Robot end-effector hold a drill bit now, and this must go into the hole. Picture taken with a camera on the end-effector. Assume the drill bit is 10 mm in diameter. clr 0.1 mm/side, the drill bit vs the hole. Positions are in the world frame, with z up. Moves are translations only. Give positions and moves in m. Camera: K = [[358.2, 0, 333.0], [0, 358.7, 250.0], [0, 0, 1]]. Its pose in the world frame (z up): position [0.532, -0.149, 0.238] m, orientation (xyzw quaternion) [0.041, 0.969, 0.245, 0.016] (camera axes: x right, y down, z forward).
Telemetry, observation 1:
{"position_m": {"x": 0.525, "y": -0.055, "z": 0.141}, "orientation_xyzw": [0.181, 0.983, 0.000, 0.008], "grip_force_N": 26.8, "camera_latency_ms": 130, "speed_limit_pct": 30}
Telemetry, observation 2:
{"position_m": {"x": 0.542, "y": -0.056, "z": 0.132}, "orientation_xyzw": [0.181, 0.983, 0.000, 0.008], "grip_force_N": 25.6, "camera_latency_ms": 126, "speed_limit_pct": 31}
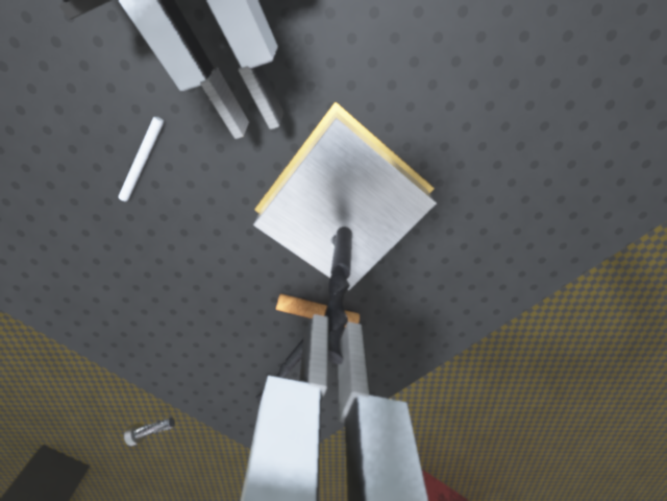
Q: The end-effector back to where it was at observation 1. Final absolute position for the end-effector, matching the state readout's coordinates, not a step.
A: {"x": 0.525, "y": -0.055, "z": 0.141}
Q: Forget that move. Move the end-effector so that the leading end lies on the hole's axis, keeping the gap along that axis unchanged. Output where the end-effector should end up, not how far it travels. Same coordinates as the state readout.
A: {"x": 0.546, "y": -0.045, "z": 0.132}
